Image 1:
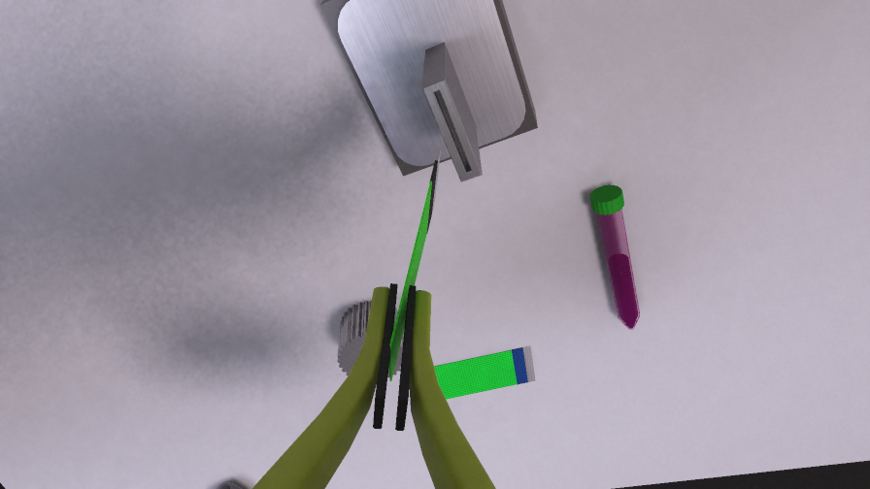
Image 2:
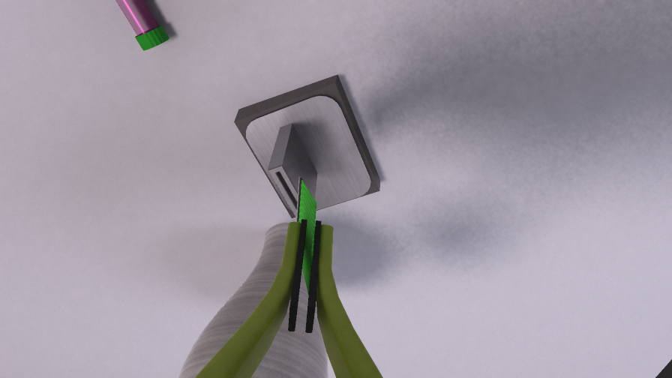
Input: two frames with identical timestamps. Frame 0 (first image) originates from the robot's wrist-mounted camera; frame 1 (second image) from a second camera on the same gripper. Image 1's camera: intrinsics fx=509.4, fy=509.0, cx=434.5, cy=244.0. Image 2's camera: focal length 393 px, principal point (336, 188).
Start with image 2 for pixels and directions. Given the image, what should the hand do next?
Swing the held ribbon cable's back end 6° left and 27° to the far side, pivoting on its leading end. Turn it 28° counterclockwise, as seen from its back end. Move the held ribbon cable 3.4 mm left and 6.3 mm to the far side. Then push it straight in.

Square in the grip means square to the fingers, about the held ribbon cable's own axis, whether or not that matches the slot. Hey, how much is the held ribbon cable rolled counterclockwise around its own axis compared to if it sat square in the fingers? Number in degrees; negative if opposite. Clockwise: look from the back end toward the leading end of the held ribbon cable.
+2
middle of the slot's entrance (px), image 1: (453, 134)
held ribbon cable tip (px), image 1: (436, 177)
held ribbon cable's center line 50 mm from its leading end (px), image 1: (390, 366)
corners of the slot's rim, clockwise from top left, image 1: (433, 93), (439, 91), (471, 171), (466, 172)
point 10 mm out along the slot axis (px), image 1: (454, 149)
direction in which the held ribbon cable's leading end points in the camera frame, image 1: [0.19, -0.86, 0.48]
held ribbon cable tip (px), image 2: (297, 208)
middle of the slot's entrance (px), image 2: (291, 196)
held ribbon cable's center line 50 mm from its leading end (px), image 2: (312, 249)
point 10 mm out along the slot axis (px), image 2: (288, 210)
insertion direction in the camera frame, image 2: [0.01, -0.57, 0.82]
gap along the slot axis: 15.2 mm
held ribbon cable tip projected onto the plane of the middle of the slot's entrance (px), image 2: (301, 185)
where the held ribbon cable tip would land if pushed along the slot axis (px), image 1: (437, 152)

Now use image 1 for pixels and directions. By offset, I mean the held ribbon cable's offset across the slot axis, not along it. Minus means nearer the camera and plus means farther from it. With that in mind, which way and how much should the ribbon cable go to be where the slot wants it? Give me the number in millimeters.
-5.4 mm

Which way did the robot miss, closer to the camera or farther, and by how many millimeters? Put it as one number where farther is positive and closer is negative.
+5.4 mm
